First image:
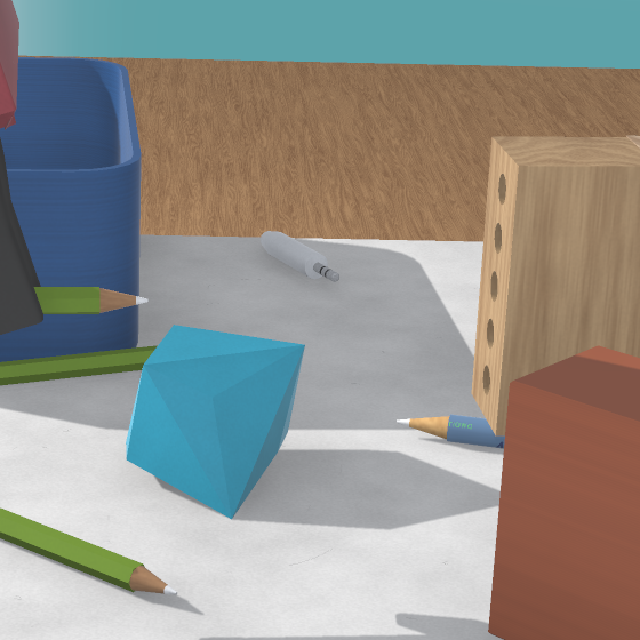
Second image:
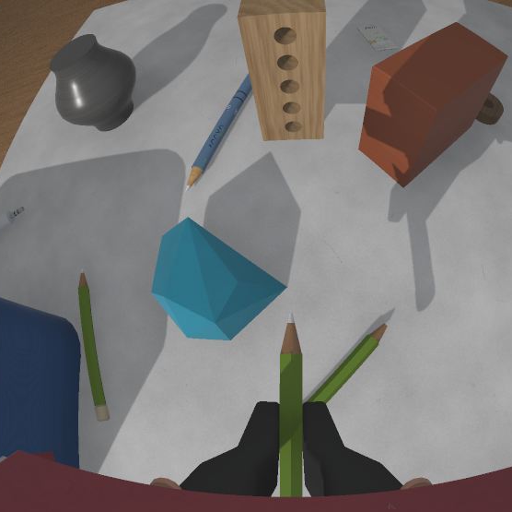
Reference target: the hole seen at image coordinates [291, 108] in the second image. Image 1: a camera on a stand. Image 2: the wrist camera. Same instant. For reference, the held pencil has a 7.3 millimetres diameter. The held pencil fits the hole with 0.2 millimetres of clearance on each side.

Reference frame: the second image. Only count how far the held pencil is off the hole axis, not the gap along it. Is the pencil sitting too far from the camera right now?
No

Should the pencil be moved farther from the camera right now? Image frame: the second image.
Yes
